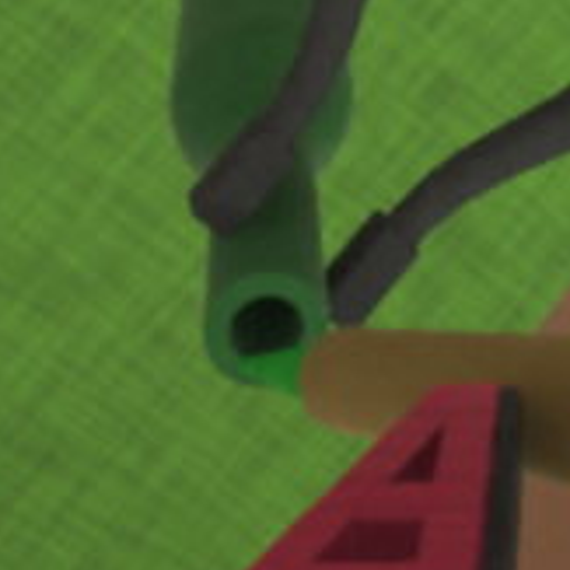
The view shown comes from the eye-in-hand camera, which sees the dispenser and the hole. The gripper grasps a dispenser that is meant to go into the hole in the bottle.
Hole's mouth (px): [266, 330]
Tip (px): [245, 364]
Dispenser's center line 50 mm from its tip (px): [352, 379]
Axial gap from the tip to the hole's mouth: 6.9 mm
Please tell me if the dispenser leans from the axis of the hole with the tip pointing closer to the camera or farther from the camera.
Farther
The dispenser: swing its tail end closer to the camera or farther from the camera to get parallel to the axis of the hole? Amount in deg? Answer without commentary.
Farther, 28°
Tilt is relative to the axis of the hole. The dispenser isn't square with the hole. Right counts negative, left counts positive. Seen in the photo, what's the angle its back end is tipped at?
-13°
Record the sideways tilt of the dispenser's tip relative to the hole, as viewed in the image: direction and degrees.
Left, 13°
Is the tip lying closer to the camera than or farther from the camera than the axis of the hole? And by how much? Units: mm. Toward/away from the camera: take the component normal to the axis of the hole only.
Farther, 0.7 mm
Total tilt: 31°
